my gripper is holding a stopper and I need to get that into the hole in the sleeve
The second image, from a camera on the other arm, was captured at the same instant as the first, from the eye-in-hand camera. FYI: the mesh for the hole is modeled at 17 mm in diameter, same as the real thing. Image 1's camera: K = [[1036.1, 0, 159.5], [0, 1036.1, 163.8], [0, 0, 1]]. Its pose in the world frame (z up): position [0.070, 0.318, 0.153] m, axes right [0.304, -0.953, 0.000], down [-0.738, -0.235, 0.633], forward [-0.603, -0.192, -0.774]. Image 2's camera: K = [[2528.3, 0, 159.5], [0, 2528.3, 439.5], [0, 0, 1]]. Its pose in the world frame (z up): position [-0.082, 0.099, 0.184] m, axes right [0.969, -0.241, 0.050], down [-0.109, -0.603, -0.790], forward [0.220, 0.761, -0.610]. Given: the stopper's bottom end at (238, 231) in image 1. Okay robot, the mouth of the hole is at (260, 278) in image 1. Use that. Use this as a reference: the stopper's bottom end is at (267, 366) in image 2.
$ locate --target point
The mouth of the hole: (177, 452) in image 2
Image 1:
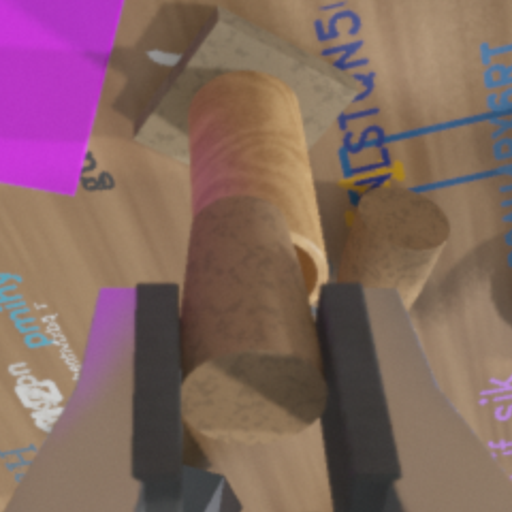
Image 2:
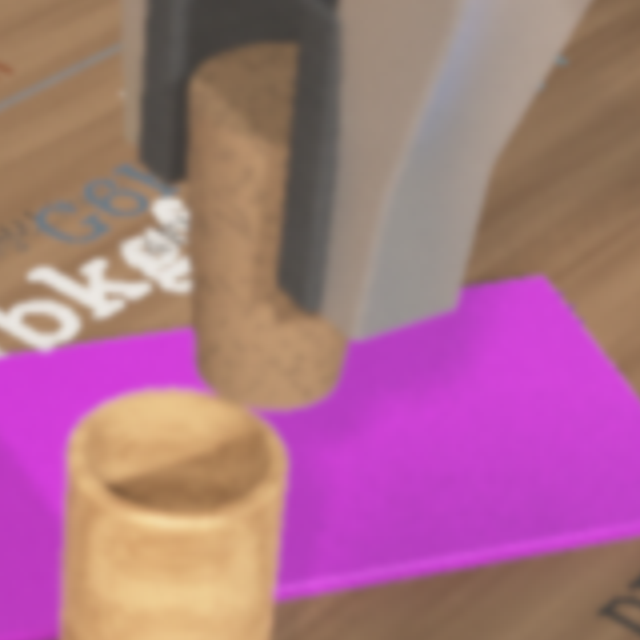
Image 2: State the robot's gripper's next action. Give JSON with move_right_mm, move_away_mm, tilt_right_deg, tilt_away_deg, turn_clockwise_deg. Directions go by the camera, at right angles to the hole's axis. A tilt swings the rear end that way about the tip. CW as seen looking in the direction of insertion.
{"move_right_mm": -7.5, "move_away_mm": -10.3, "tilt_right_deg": 0, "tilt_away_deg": 0, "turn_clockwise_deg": 0}
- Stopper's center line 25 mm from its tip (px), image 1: (251, 374)
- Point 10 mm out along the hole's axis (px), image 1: (266, 329)
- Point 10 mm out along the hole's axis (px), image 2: (183, 361)
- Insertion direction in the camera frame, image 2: [-0.05, 0.79, 0.61]
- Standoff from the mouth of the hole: 0.28 cm
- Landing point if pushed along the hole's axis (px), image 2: (265, 390)
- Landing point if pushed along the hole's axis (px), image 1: (237, 218)
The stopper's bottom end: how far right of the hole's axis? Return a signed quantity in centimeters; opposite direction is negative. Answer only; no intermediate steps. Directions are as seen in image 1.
-0.25
